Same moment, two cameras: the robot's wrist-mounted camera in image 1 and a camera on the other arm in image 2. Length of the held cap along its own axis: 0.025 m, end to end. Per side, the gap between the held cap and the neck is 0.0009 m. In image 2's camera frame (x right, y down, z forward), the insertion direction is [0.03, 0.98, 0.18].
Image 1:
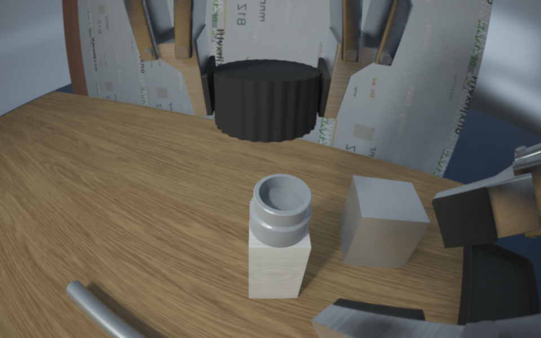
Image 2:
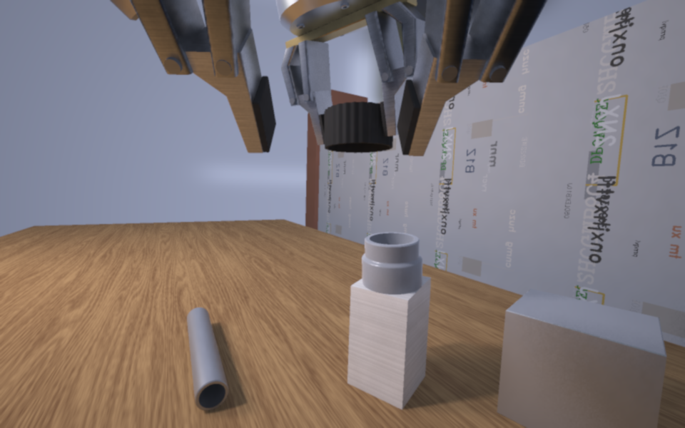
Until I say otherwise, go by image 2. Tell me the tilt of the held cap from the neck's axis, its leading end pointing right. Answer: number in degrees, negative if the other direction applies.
-1
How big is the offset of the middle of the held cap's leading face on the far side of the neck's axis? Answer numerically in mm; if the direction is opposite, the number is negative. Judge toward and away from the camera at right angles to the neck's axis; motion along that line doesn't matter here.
-10
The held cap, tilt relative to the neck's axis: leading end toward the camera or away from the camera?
toward
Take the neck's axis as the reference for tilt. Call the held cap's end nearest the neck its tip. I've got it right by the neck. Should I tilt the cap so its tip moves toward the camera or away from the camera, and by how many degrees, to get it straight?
Tip away from the camera, 6°
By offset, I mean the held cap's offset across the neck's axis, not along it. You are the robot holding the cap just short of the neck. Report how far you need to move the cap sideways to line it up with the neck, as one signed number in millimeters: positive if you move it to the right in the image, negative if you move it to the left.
+24 mm
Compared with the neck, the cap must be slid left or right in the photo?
Right
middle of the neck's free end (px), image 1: (283, 192)
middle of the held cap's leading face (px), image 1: (265, 119)
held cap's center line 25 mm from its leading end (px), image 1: (266, 68)
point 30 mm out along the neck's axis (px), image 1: (287, 159)
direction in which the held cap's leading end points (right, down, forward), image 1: [-0.02, 0.83, 0.56]
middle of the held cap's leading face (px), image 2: (358, 148)
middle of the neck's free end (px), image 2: (391, 238)
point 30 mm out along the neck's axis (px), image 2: (391, 200)
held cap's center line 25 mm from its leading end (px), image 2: (358, 112)
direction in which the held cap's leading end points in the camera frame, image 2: [0.00, 1.00, 0.07]
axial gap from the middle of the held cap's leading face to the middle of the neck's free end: 69 mm
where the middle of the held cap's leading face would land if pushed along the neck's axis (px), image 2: (360, 241)
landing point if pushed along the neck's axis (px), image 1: (260, 213)
